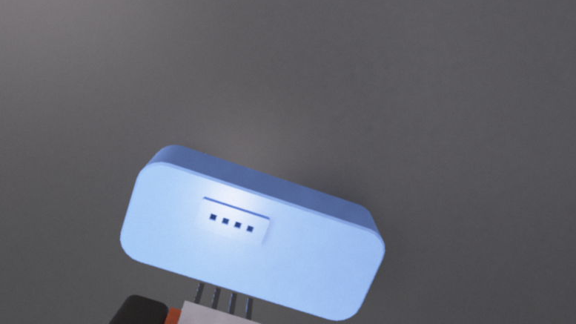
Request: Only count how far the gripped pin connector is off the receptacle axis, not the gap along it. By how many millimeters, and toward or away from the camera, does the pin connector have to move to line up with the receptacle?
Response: 1 mm toward the camera.
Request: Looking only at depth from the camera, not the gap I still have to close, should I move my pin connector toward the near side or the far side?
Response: Toward the near side.
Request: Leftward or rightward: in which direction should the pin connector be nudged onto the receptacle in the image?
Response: Leftward
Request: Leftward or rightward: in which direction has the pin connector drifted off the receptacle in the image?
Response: Rightward
